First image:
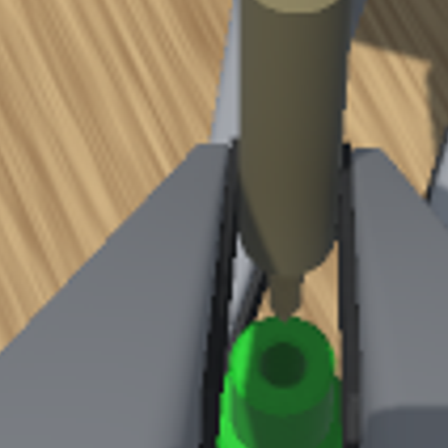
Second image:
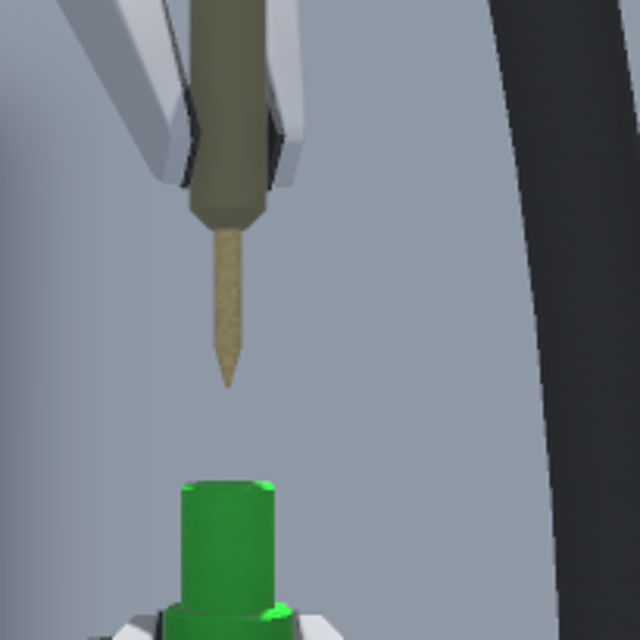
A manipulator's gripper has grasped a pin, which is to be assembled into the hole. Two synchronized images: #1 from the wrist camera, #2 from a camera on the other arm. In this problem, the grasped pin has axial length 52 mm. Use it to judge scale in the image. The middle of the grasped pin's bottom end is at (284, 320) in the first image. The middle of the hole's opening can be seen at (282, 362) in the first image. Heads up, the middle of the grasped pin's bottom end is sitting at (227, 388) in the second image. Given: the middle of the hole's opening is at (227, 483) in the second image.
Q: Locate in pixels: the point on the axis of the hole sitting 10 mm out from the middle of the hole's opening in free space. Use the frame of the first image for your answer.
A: (284, 309)
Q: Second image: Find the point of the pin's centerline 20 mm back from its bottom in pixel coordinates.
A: (227, 153)
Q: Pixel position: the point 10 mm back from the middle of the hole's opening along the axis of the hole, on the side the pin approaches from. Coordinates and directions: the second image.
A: (227, 365)
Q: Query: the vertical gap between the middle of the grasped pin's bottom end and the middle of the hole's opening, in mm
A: 8.1
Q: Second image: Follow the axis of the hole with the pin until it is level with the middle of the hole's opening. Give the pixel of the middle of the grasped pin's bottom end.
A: (227, 483)
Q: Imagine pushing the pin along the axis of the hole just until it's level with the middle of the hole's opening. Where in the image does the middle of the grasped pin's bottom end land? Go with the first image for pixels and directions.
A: (282, 362)
